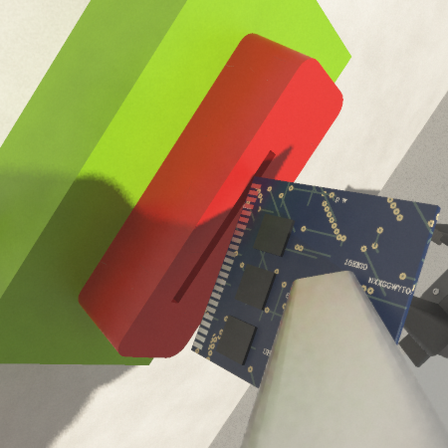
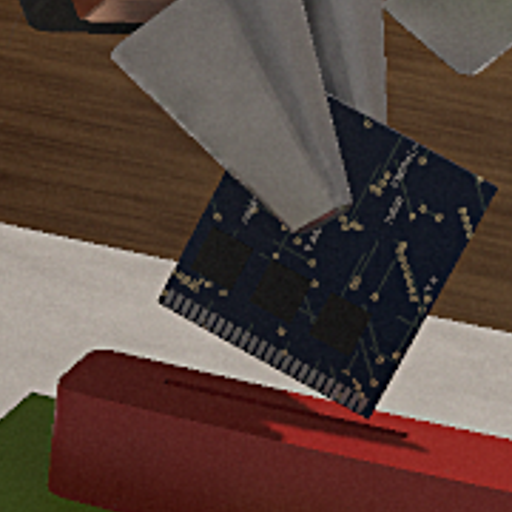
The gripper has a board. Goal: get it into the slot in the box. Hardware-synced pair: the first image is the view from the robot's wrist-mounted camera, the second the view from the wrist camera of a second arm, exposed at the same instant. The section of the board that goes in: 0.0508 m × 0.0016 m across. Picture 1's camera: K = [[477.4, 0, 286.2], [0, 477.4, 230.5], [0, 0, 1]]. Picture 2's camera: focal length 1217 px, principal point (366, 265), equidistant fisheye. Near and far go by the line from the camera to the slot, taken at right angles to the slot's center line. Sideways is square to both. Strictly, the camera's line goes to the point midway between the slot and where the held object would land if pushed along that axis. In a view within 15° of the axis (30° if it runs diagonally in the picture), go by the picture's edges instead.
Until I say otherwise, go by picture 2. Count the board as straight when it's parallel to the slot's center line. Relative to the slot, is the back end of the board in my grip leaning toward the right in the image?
Yes
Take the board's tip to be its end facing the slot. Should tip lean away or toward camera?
away
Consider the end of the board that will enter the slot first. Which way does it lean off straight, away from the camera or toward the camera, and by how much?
Toward the camera, 7.4°
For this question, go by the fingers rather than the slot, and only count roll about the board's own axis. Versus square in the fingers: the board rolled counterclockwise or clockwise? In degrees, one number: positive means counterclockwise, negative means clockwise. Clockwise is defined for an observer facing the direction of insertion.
22.3
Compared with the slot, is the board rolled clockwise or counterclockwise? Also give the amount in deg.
Counterclockwise, 0.5 degrees
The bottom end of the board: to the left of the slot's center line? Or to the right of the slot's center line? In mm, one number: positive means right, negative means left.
-6.4
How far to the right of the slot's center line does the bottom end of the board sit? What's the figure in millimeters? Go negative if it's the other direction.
-6.4
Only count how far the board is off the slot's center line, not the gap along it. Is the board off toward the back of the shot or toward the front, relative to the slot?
Toward the back
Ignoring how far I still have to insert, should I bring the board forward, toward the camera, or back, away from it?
I should bring it forward.
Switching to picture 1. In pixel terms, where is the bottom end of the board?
(224, 261)
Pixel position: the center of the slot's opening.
(223, 228)
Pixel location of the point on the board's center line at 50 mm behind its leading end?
(380, 315)
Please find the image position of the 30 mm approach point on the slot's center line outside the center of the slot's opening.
(295, 286)
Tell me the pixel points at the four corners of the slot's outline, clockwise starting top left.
(270, 150), (275, 154), (178, 303), (170, 302)
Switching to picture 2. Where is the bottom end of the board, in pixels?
(262, 360)
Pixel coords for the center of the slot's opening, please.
(285, 408)
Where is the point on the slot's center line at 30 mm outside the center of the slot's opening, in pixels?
(309, 272)
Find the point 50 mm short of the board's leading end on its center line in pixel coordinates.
(377, 149)
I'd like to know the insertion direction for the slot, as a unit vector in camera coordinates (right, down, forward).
[-0.18, 0.95, 0.25]
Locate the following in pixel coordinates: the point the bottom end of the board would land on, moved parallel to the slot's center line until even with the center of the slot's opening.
(256, 398)
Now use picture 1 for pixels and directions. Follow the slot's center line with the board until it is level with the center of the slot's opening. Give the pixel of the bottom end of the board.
(206, 246)
